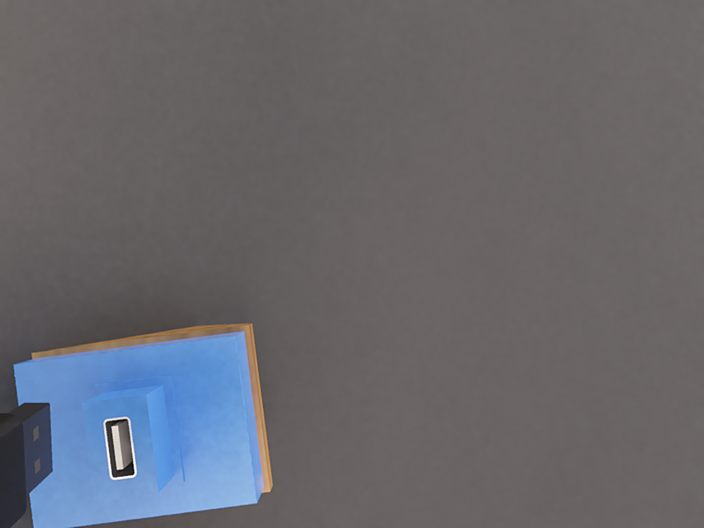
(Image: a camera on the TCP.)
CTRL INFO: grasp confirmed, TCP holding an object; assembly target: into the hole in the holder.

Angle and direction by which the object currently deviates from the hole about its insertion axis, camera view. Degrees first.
7° clockwise

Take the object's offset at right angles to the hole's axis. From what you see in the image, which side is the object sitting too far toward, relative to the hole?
The left

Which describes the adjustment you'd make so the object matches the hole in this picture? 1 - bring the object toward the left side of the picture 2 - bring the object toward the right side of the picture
2

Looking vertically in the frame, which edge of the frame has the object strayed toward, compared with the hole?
The top edge

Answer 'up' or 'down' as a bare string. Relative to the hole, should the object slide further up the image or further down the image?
down

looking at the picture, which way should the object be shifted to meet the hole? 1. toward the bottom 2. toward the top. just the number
1

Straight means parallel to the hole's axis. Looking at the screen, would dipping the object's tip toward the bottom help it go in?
Yes

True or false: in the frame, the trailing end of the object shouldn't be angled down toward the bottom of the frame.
True

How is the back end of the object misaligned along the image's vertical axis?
Tilted down
